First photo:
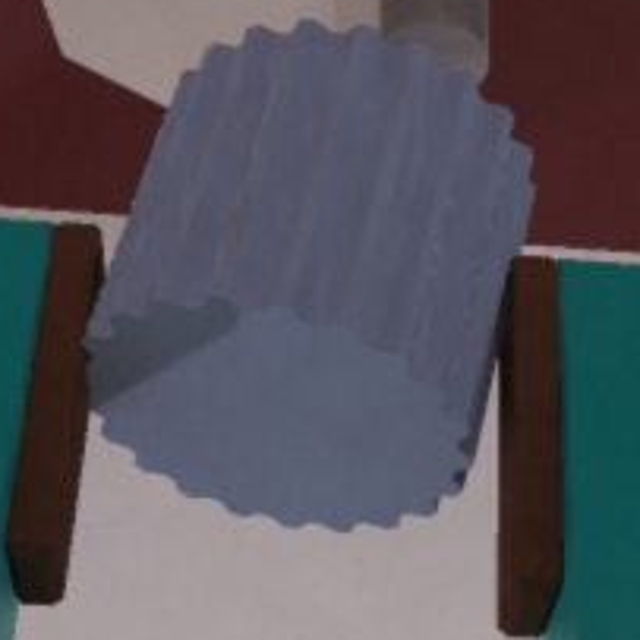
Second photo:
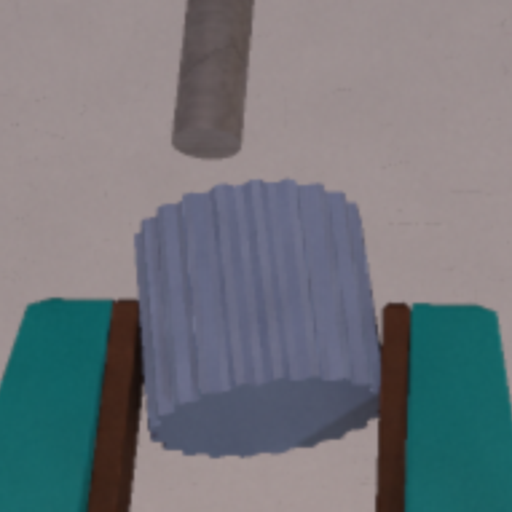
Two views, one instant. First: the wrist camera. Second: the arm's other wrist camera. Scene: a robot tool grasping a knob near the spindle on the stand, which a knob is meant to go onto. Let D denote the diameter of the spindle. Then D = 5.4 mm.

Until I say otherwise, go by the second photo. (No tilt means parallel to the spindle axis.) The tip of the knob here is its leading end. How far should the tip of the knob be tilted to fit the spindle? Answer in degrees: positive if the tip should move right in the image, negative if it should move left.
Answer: +10°

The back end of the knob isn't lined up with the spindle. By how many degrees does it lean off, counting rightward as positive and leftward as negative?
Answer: +10°

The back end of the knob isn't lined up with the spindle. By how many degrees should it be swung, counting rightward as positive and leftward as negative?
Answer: -10°

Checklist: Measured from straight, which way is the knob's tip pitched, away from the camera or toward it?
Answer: The tip is pitched 2° away from the camera.

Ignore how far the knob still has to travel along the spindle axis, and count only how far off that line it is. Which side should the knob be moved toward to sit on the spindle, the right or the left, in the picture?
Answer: left

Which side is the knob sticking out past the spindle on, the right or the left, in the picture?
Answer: right

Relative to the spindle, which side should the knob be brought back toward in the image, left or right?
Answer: Left
